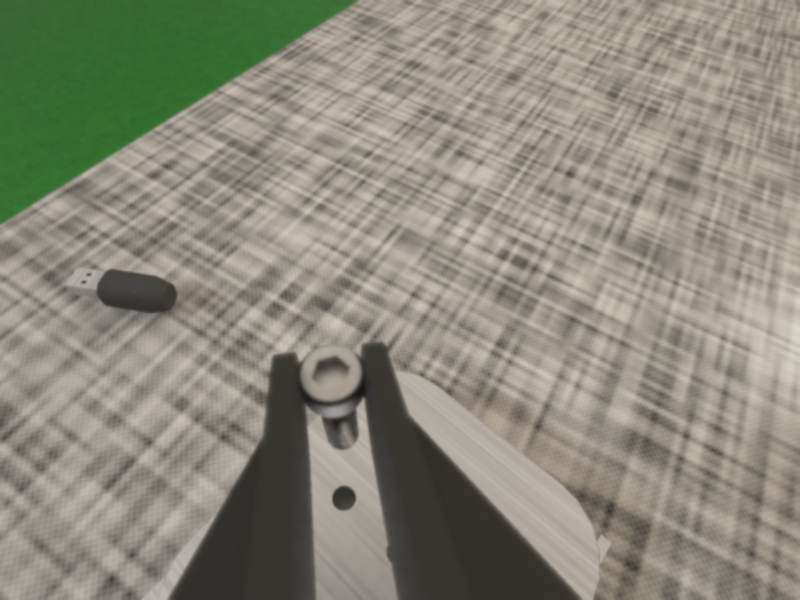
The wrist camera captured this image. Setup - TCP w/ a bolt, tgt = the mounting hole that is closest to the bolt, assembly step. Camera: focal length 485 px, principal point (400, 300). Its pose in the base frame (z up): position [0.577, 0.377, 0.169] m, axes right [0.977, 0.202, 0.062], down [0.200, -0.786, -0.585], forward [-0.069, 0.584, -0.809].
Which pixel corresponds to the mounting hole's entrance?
(344, 497)

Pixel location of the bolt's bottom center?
(343, 434)

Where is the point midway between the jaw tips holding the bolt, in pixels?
(332, 377)

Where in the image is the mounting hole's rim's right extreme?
(356, 498)

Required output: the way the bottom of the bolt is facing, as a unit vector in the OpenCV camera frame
[-0.04, 0.54, 0.84]

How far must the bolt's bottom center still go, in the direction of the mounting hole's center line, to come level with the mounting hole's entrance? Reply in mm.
Unclear from nearly end-on: about 34 to 49 mm. A side view would settle it.

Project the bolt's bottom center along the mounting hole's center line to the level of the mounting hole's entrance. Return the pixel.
(348, 497)

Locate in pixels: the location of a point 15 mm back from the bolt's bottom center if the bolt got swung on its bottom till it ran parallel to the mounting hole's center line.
(340, 400)

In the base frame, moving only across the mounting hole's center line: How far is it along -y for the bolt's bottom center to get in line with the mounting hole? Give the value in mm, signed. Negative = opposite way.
0

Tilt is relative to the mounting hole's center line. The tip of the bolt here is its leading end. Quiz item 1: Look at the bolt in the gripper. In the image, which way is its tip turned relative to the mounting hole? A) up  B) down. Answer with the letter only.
A

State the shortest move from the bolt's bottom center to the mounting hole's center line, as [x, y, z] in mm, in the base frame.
[-1.1, -0.4, 0.0]

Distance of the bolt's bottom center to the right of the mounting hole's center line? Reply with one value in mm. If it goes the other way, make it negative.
+1

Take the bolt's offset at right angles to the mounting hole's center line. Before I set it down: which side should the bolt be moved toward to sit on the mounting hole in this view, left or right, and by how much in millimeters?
Left, 1 millimeter

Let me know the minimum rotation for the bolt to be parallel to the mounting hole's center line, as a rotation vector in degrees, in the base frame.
[-3, 1, 0]

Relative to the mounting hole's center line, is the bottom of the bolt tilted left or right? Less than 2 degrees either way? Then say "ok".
ok
